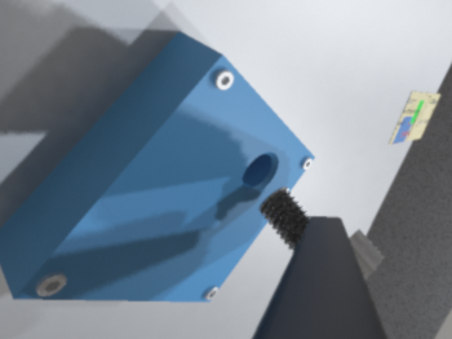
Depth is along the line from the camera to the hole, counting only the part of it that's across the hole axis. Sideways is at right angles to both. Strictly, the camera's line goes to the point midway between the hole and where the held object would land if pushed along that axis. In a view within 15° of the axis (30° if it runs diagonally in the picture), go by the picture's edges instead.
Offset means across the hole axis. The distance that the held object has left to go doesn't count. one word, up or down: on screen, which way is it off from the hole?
down

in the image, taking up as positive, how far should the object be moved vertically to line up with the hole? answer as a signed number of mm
+4.8 mm

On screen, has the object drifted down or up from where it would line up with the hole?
Down

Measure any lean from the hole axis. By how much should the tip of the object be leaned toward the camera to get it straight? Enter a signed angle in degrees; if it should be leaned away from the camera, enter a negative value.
-16°

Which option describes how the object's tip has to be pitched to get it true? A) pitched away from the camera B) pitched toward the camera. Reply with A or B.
A

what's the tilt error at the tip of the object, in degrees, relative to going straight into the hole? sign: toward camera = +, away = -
+16°

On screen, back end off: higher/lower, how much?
Lower, 12°

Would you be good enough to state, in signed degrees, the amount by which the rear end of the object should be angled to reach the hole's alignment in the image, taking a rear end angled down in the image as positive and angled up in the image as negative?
-12°

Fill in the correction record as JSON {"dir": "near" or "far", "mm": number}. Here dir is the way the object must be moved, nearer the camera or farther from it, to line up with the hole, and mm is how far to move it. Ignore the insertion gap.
{"dir": "near", "mm": 8.5}

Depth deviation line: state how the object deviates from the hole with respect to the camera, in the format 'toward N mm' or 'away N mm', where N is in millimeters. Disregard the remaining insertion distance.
away 8.5 mm
